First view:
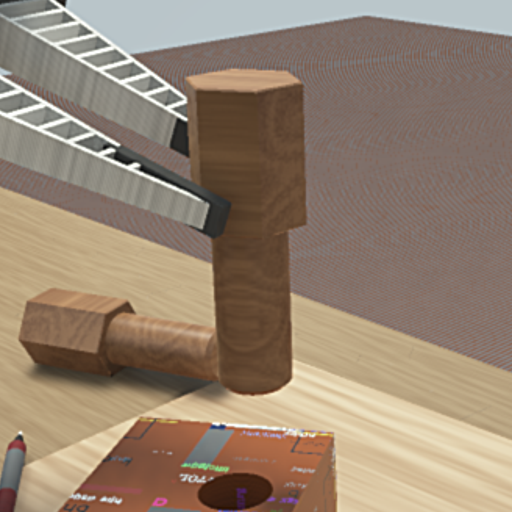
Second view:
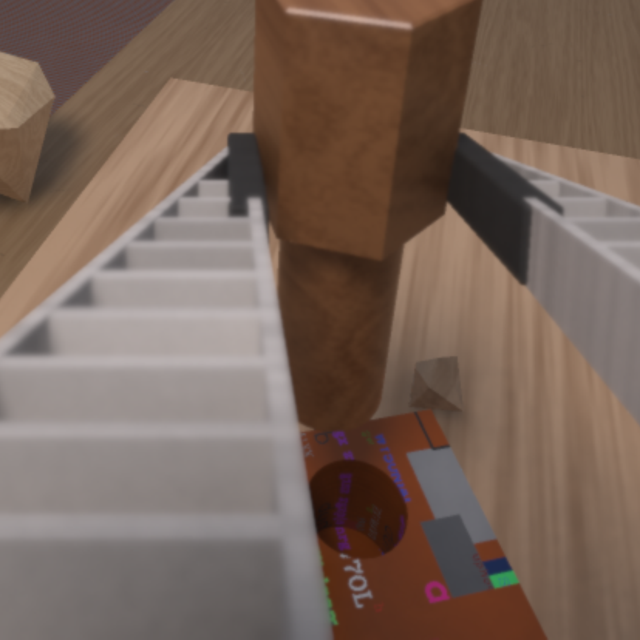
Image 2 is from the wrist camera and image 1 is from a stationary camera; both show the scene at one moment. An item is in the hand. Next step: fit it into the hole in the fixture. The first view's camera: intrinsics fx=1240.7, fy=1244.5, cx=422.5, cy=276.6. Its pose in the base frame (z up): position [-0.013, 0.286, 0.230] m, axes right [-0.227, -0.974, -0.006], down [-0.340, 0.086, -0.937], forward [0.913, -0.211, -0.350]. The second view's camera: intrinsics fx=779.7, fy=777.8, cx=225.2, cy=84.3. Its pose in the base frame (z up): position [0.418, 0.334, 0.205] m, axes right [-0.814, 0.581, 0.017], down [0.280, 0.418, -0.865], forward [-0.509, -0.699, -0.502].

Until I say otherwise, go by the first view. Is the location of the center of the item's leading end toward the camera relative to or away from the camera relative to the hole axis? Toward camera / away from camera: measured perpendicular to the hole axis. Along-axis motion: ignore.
away
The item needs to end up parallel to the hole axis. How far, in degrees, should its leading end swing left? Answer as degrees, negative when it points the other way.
-1
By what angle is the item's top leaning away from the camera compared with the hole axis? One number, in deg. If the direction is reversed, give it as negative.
1
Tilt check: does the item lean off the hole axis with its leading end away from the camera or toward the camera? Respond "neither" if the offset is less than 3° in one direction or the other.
neither
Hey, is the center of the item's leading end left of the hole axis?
no
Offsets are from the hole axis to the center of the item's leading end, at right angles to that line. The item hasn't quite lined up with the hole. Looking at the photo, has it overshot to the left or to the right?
It has overshot to the right.
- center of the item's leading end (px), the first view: (256, 382)
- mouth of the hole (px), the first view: (235, 491)
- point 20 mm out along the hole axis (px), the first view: (231, 433)
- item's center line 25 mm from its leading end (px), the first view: (252, 306)
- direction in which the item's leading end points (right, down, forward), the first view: [-0.01, 0.94, 0.34]
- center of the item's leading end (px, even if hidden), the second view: (326, 390)
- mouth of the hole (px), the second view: (355, 506)
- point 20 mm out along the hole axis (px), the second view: (365, 451)
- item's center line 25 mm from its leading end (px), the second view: (334, 304)
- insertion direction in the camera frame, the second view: [-0.02, 0.86, 0.50]
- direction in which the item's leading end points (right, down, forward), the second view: [0.00, 0.87, 0.50]
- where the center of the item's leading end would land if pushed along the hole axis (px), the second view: (314, 488)
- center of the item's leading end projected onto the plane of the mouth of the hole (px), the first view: (261, 480)
